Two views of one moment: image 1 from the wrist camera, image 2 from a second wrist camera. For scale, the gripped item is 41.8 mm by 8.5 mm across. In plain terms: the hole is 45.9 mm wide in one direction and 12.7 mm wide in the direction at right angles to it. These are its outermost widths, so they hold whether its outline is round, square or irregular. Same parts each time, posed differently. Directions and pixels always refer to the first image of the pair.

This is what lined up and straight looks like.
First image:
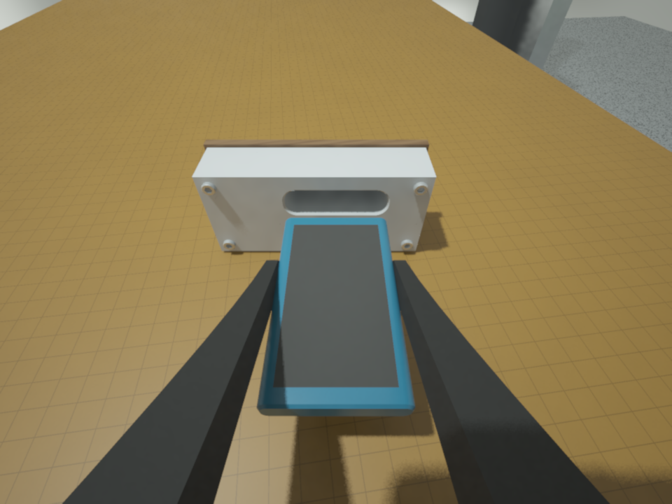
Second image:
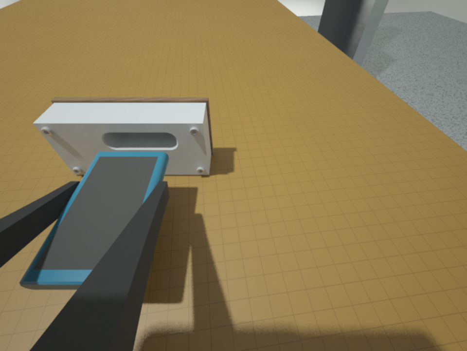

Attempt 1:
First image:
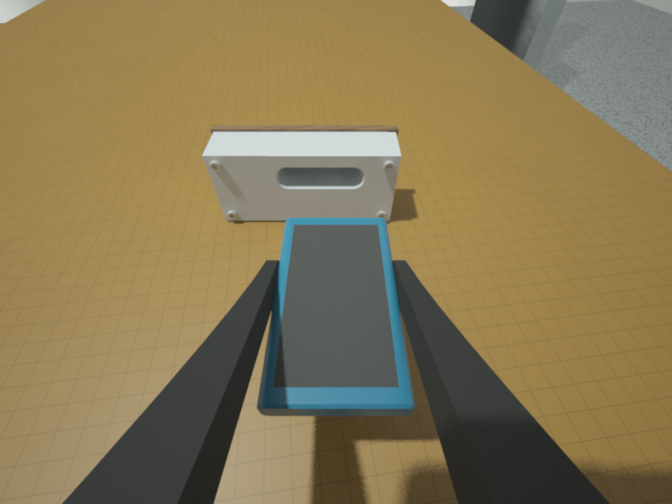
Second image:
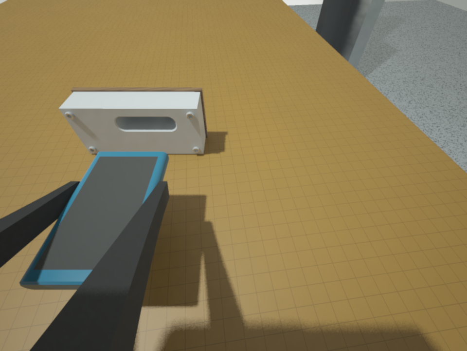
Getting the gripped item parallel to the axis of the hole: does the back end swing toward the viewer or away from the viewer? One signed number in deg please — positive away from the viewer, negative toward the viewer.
2
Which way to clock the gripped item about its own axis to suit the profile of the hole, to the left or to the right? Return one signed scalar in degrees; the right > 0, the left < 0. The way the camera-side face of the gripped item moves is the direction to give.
0
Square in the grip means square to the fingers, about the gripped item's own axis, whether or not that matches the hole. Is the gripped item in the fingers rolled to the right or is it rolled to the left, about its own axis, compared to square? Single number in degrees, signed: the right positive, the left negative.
0
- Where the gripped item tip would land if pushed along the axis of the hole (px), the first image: (336, 159)
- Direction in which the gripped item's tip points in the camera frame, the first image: [0.00, -0.75, 0.67]
